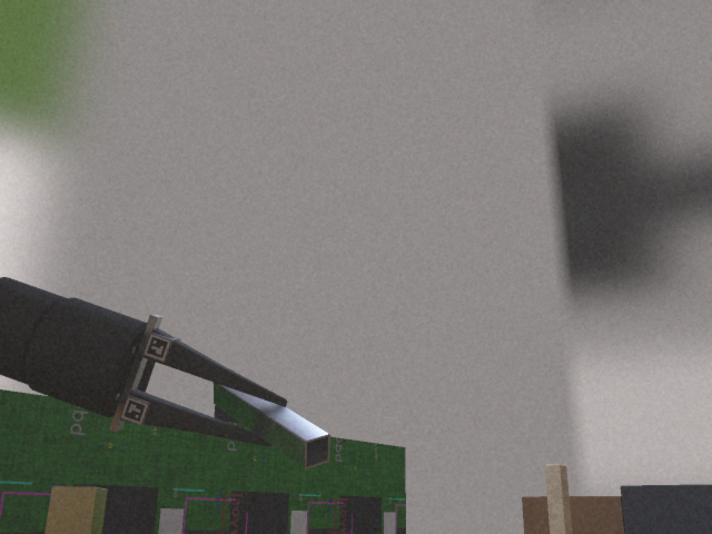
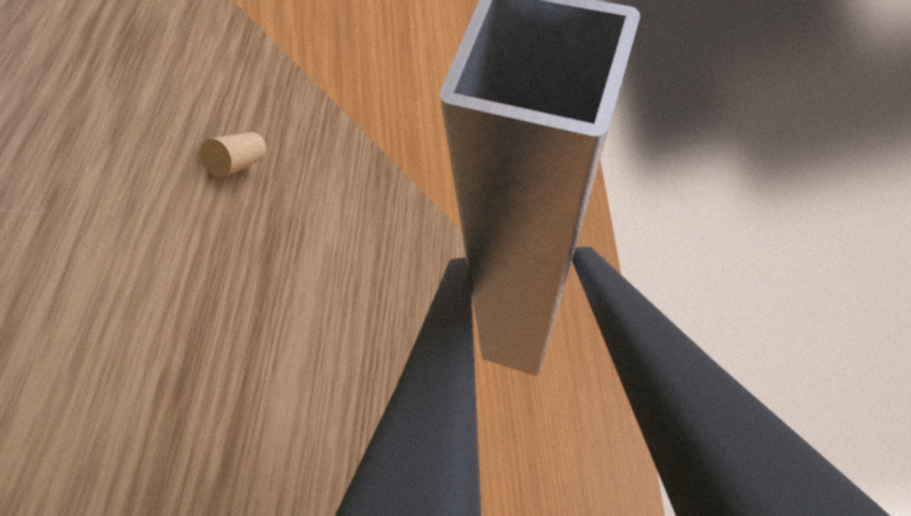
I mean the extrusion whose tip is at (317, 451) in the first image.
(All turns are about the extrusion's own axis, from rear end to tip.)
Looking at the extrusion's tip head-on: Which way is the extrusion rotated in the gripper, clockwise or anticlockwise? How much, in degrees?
anticlockwise, 22°

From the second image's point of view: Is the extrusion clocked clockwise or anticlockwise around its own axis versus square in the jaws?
clockwise

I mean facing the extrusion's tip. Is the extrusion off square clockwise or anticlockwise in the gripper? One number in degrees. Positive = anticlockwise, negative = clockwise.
22

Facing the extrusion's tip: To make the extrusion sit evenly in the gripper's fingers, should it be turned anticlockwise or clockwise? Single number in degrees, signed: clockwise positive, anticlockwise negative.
22
